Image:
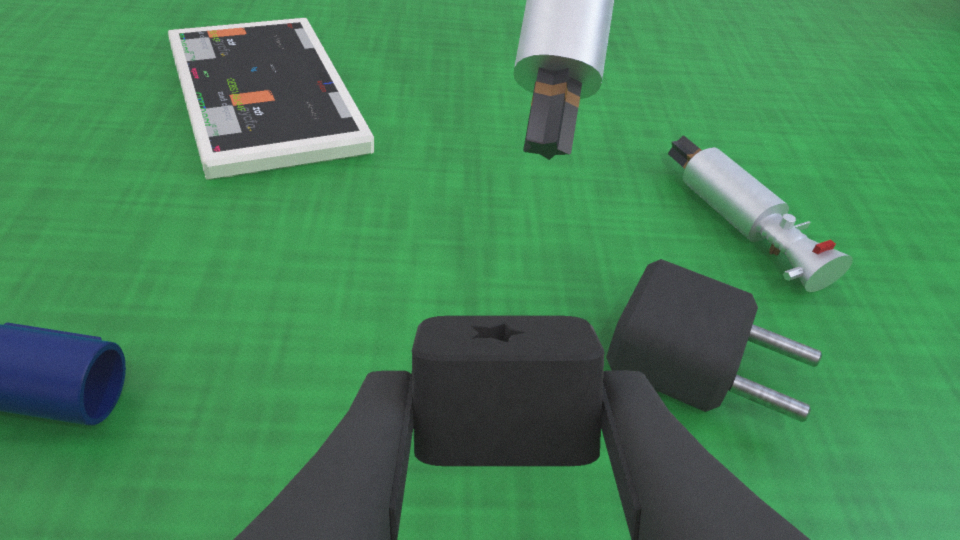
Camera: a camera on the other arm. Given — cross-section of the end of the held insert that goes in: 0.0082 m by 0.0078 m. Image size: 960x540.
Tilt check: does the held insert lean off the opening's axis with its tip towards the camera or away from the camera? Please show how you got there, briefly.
If it were straight, the held insert would be seen about 86° from end-on
It's seen about 114° from end-on
Its back end leans 114 - 86 = 28° away from the camera, so its tip points towards the camera
Answer: Towards

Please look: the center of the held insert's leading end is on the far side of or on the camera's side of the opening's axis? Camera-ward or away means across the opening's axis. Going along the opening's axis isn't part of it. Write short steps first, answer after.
Tip at (545, 150), opening at (496, 331)
Gap along the axis ≈ 24.7 mm
Pushed straight in, it lands at (542, 294)
Its miss has a component of 37.9 px away from the camera
Scale that way ≈ 1.85 px/mm
Offset = 37.9 / 1.85 = 20.5 mm
Answer: Far side

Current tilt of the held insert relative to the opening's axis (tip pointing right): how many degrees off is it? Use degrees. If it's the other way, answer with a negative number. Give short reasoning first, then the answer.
Tip at (545, 150)
20 mm back along its center line: (563, 43)
If it were straight, that would be at (547, 22)
The difference has a component of 17.9 px right
At about 6.09 px/mm, that's 17.9 / 6.09 = 2.9 mm
Its back end leans asin(2.9 / 20) = 8° that way, so its tip points left
Answer: -8

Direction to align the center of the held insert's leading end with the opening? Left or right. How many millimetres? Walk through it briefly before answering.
Tip at (545, 150), opening at (496, 331)
Gap along the axis ≈ 24.7 mm
Pushed straight in, it lands at (542, 294)
Its miss has a component of 44.9 px right
Scale that way ≈ 6.28 px/mm
Offset = 44.9 / 6.28 = 7.1 mm
Answer: Left, 7.1 mm

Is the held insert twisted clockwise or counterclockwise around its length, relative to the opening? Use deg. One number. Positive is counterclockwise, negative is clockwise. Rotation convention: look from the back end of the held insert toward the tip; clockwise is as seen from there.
0

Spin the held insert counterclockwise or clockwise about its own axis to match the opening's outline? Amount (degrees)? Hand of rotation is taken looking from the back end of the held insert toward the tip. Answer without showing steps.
0 degrees

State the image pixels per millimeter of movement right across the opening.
6.8

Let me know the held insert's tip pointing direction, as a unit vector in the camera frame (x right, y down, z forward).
[-0.18, 0.95, -0.24]

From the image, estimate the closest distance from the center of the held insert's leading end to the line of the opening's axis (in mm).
21.7 mm
